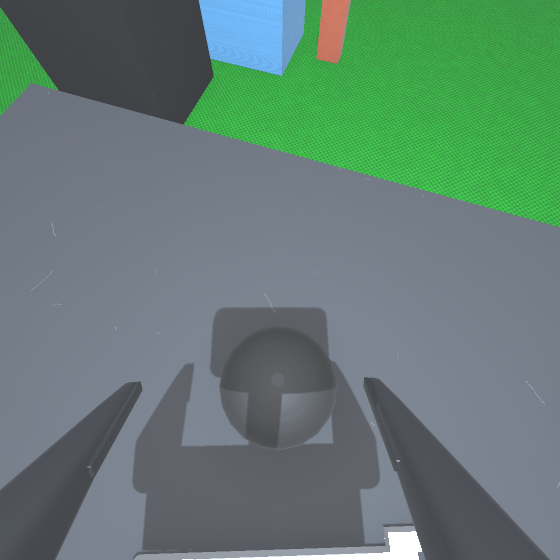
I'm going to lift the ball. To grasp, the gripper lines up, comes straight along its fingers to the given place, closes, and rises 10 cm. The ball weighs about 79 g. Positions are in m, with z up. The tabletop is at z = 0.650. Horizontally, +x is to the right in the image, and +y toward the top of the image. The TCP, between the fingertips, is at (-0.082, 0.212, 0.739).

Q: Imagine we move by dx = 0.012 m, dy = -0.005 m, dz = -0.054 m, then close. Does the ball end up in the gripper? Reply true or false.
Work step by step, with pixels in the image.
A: Open fingertips: (204, 401) and (360, 398)
Their height above the table: 0.035 m
Way in: clear.
The fingers overlap it by 0.023 m from their tips.
Width at the pads: 0.059 m
Once gripped, the pads press on it about 15° from head-on.
Weight: about 79 g
Center of mass: (278, 383)
The pads can hold that.
Answer: true

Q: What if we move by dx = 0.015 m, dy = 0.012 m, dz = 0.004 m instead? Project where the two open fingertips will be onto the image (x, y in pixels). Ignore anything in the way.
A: (182, 349) and (401, 346)

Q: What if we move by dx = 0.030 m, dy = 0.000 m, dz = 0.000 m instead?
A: (223, 385) and (444, 381)
